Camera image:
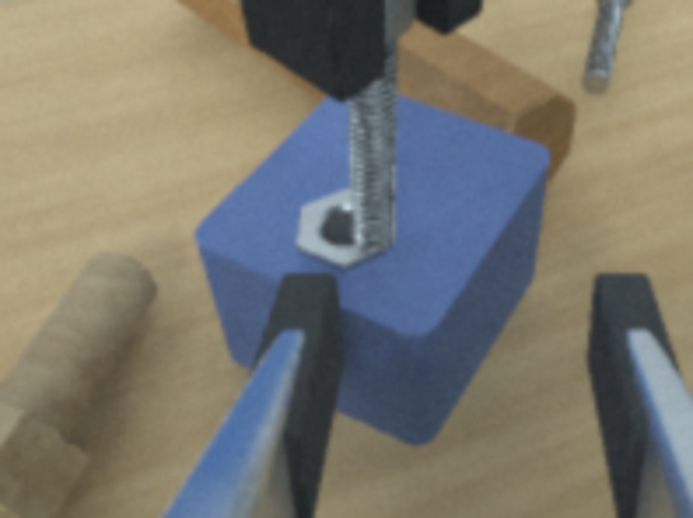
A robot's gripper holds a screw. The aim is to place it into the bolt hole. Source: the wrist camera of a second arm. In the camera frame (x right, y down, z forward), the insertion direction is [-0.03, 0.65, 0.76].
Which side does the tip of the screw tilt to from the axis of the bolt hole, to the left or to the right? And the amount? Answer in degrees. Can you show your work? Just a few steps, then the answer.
Tip at x=374, y=238
30 mm back along its center line: x=372, y=113
If it were straight, that would be at x=364, y=109
The difference has a component of 7.4 px to the right
At about 6.28 px/mm, that's 7.4 / 6.28 = 1.2 mm
Its rear end leans asin(1.2 / 30) = 2° that way, so its tip points to the left
=> 2° left
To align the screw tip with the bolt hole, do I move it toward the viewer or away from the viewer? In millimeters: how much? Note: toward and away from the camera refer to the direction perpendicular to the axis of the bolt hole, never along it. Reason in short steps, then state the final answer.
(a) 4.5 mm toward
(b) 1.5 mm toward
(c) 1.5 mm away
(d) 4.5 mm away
Tip at x=374, y=238, bolt hole at x=345, y=225
Gap along the axis ≈ 0.3 mm
Pushed straight in, it lands at x=374, y=240
Its miss has a component of 17.3 px toward the viewer
Scale that way ≈ 3.82 px/mm
Offset = 17.3 / 3.82 = 4.5 mm
=> d
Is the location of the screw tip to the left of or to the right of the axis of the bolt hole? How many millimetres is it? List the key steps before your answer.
Tip at x=374, y=238, bolt hole at x=345, y=225
Gap along the axis ≈ 0.3 mm
Pushed straight in, it lands at x=374, y=240
Its miss has a component of 26.9 px to the right
Scale that way ≈ 5.36 px/mm
Offset = 26.9 / 5.36 = 5.0 mm
=> 5.0 mm right
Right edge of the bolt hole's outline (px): x=371, y=223
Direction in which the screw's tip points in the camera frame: [-0.07, 0.62, 0.78]
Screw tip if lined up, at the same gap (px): x=345, y=223
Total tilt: 3°
